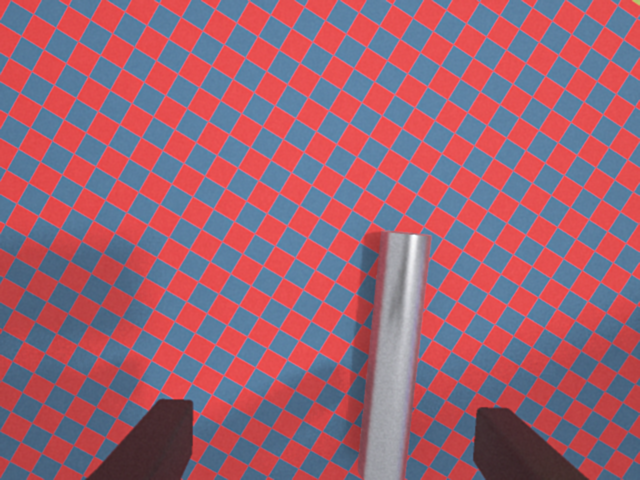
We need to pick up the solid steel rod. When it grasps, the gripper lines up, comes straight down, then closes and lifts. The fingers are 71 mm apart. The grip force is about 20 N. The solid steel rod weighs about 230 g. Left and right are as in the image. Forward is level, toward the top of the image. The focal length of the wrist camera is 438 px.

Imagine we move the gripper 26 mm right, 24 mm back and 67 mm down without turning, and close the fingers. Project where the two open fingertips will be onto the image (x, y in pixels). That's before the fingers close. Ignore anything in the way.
(299, 400) and (471, 405)

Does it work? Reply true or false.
true
